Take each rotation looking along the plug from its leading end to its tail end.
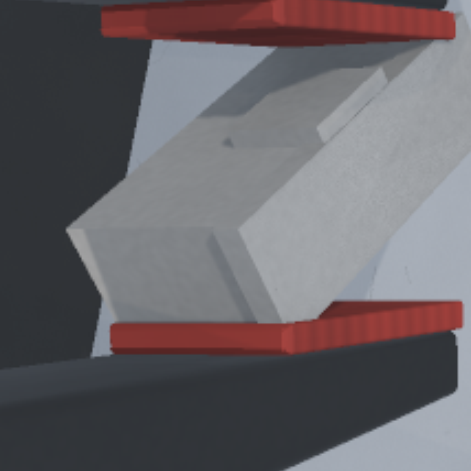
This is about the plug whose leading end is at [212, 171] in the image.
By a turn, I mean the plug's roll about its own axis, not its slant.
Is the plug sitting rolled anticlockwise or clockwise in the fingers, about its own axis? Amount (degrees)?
32° clockwise
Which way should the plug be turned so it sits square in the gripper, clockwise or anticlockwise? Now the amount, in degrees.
32° anticlockwise
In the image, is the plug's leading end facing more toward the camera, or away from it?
Away
